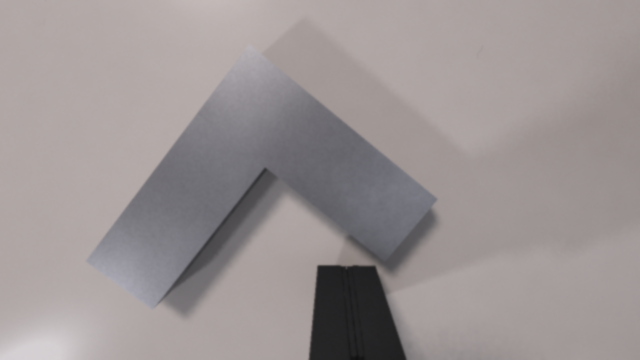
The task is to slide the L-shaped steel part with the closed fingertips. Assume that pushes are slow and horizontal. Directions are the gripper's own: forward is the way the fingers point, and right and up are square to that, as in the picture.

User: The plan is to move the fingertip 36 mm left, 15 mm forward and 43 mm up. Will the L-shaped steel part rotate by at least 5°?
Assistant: No.
